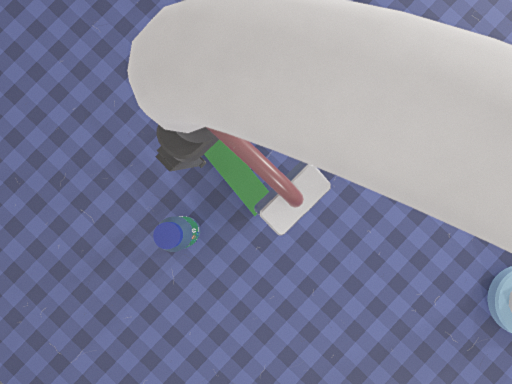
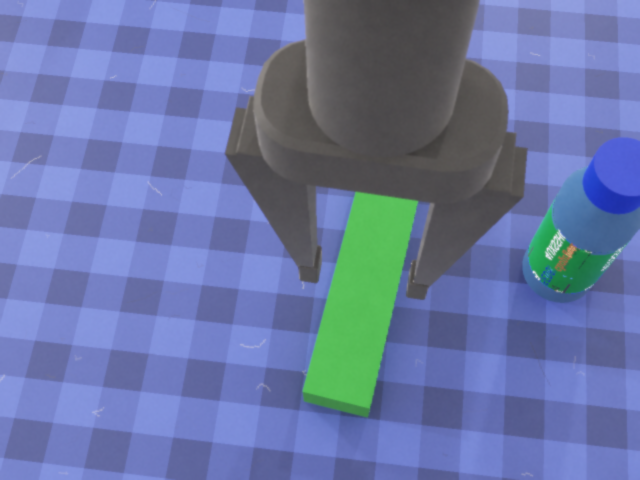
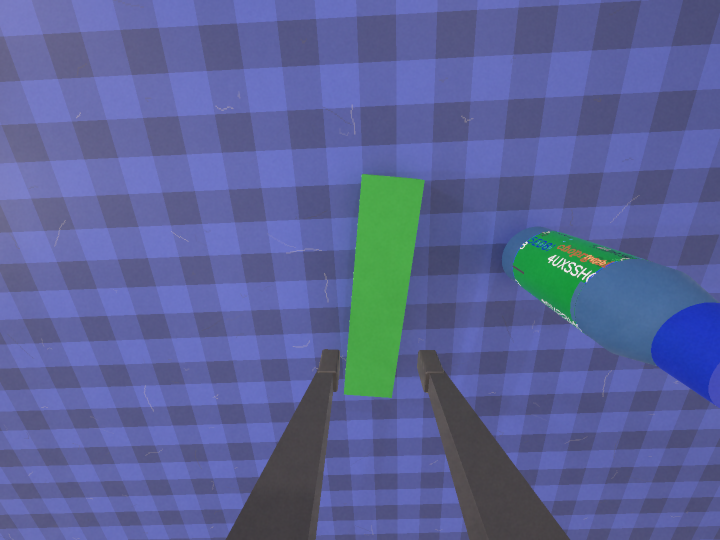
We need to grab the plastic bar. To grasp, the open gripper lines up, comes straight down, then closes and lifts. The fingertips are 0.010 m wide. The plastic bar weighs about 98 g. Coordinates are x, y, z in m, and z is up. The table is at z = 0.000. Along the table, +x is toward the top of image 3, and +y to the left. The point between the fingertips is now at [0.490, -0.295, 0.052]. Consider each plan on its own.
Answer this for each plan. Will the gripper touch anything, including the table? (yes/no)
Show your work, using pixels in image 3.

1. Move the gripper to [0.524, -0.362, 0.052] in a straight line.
Path of the gripper's tip: [378, 358] to [514, 303]
Height above the table: 0.052 m to 0.052 m
After 0.061 m, a finger hits the bottle at [714, 400].
Answer: yes

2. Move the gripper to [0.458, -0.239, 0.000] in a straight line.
Path of the gripper's tip: [378, 358] to [298, 351]
Height above the table: 0.052 m to 0.000 m
After 0.049 m, a finger hits the plastic bar at [359, 346].
Answer: yes

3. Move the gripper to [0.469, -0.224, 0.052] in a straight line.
Path of the gripper's tip: [378, 358] to [252, 390]
Height above the table: 0.052 m to 0.052 m
Nothing is in the way.
Answer: no

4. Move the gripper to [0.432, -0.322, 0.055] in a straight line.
Path of the gripper's tip: [378, 358] to [422, 443]
Height above the table: 0.052 m to 0.055 m
Nothing is in the way.
Answer: no

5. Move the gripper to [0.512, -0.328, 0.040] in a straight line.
Path of the gripper's tip: [378, 358] to [438, 313]
Height above the table: 0.052 m to 0.040 m
Nothing is in the way.
Answer: no
